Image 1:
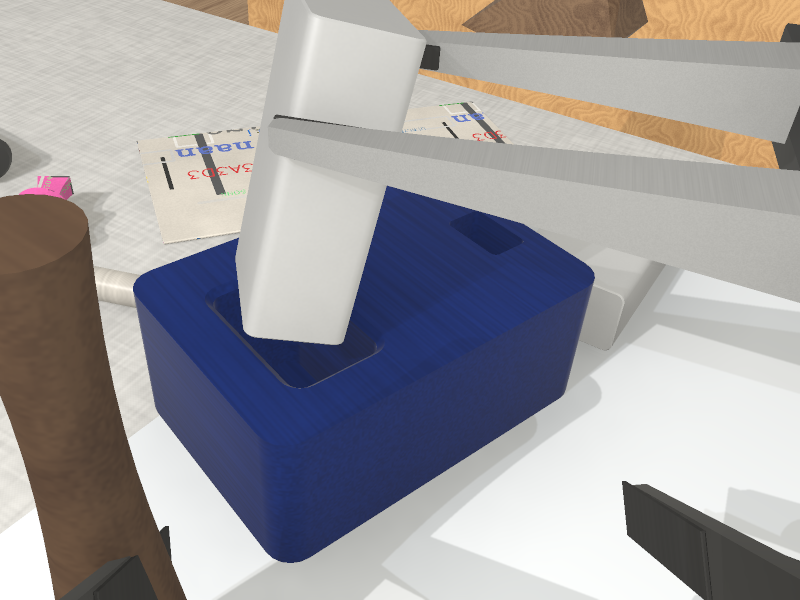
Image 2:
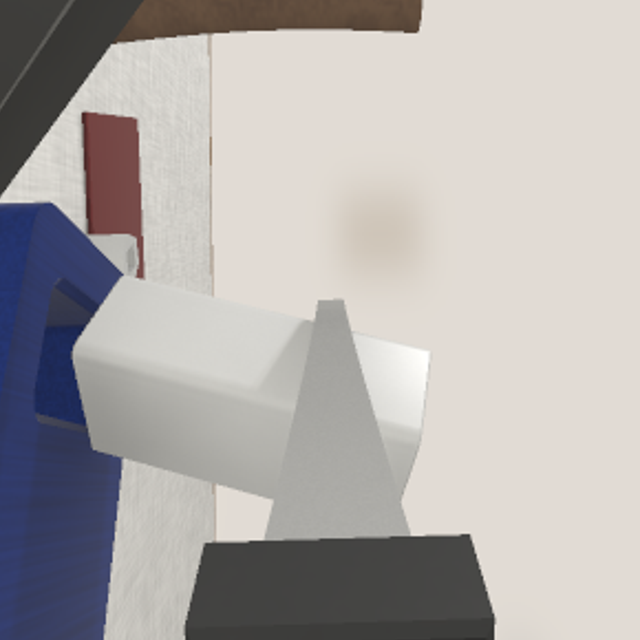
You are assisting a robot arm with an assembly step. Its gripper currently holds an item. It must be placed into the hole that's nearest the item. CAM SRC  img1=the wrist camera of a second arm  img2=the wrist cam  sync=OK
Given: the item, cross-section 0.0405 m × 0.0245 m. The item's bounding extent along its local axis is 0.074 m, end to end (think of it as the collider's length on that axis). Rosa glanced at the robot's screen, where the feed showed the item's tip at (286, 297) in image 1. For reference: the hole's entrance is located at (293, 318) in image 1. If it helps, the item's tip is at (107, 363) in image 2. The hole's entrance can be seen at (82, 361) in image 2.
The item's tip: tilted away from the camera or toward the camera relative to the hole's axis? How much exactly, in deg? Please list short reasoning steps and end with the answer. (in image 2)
If it were straight, the item would be seen about 71° from end-on
It's seen about 69° from end-on
Its back end leans 71 - 69 = 2° toward the camera, so its tip points away from the camera
Answer: away, 2°

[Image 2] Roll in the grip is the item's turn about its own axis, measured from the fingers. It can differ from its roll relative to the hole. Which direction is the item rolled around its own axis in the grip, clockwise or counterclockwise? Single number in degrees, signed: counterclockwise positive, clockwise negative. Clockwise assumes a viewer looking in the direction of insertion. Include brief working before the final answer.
Across its tip, its midline runs from (82, 404) to (130, 326)
Square in the fingers, that would run from (81, 389) to (130, 341)
So it's rolled about 23° counterclockwise
Answer: 23

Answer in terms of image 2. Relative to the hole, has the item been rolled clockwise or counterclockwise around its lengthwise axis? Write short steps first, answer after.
Across its tip, its midline runs from (82, 404) to (130, 326)
Matched to the hole, that would run from (88, 413) to (126, 316)
So it's rolled about 28° clockwise
Answer: clockwise
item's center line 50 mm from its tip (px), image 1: (329, 112)
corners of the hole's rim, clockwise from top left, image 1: (207, 295), (290, 261), (383, 343), (296, 387)
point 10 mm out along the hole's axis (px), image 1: (291, 288)
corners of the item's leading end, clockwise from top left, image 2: (123, 272), (136, 373), (92, 451), (70, 349)
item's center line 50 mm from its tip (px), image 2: (308, 415)
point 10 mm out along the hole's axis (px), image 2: (124, 360)
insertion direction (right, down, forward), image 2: [-1.00, 0.03, 0.00]
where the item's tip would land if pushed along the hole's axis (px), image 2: (86, 363)
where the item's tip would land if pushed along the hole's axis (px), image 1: (287, 312)

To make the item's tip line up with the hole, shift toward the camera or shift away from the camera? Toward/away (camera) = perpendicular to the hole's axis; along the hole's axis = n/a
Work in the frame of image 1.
toward

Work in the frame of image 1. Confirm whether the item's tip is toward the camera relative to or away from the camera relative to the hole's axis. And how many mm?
away, 2.4 mm
